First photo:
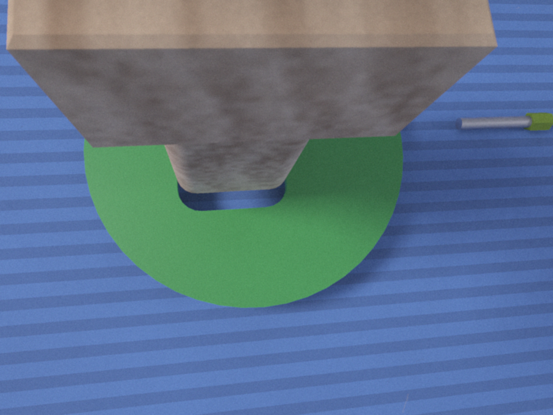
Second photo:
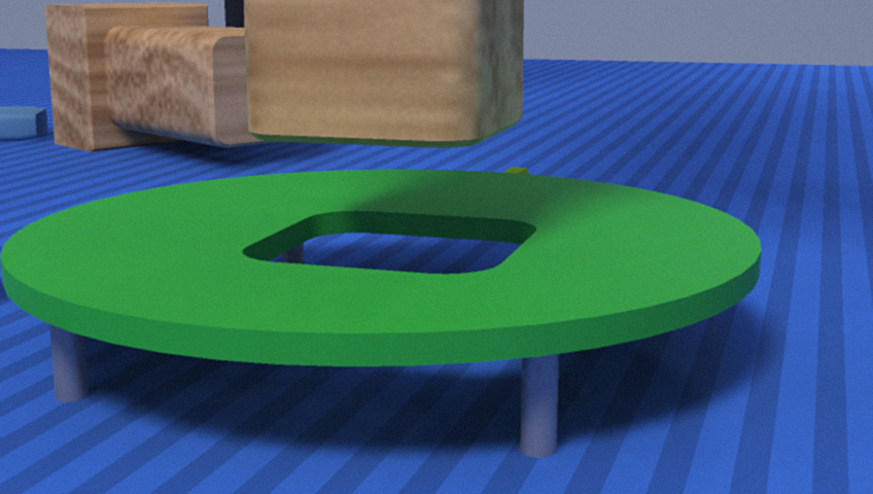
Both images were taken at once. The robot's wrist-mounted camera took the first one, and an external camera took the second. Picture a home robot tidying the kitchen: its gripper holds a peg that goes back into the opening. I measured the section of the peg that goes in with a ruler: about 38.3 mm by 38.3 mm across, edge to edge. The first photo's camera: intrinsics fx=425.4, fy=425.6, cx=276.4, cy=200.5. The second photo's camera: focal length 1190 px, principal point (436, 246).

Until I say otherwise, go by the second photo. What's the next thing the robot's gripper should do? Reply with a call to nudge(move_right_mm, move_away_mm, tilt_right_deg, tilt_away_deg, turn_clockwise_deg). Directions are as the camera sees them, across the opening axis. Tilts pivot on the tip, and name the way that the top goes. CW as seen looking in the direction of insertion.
nudge(0.6, 0.6, 0, 0, 0)

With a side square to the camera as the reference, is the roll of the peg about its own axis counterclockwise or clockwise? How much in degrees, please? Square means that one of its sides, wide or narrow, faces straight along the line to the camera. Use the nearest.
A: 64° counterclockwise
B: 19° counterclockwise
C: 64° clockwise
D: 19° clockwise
D
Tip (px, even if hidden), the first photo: (230, 139)
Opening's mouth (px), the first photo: (230, 156)
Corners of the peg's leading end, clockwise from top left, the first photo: (176, 94), (275, 91), (284, 185), (181, 191)
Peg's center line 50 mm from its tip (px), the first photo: (235, 69)
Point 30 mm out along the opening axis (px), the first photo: (233, 128)
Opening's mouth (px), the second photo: (395, 238)
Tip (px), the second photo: (391, 130)
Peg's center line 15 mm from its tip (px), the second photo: (390, 38)
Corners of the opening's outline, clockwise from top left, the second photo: (222, 258), (326, 208), (546, 221), (485, 277)
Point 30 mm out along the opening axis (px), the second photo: (393, 59)
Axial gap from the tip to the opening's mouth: 1.84 cm
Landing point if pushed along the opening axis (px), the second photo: (392, 239)
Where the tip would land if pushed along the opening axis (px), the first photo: (229, 155)
